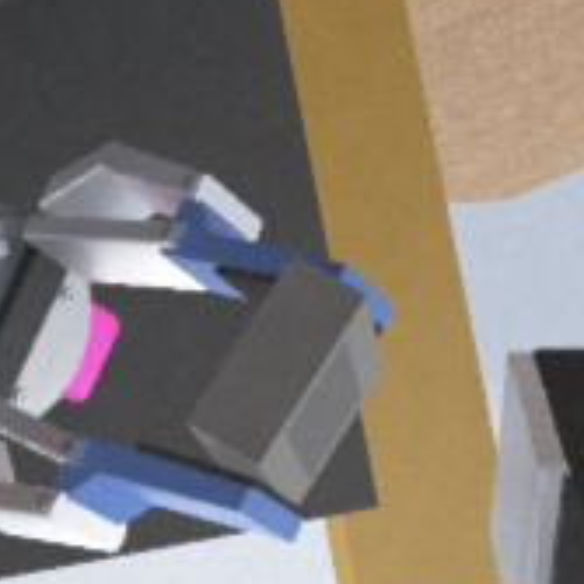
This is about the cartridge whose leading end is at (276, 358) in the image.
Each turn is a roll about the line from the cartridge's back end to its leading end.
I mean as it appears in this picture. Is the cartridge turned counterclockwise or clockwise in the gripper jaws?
Clockwise
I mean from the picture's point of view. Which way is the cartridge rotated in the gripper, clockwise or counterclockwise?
Clockwise
